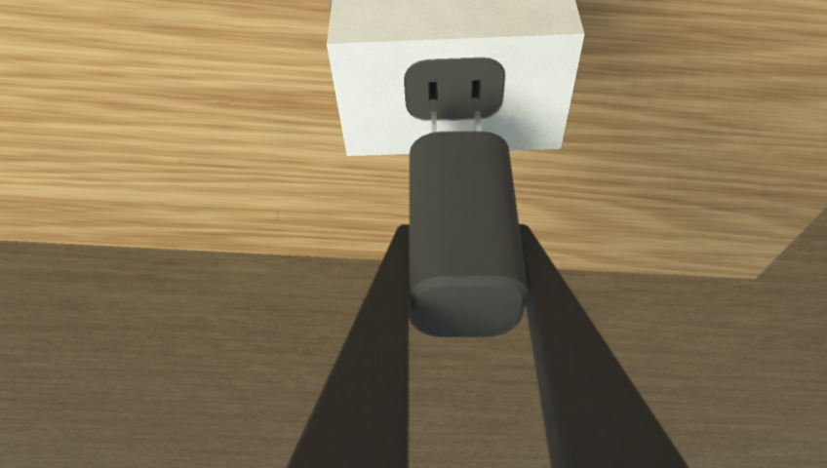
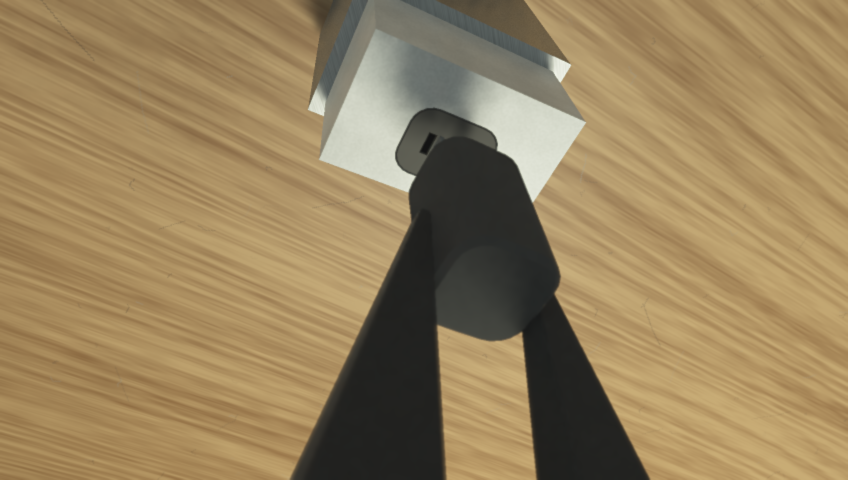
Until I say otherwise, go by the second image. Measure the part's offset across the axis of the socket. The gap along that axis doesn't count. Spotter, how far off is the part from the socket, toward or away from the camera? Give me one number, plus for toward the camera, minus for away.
+2.9 mm
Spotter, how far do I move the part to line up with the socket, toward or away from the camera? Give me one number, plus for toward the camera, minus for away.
-2.9 mm
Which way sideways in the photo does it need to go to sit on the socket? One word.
left
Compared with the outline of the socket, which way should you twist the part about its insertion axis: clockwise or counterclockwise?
Twist it counterclockwise.
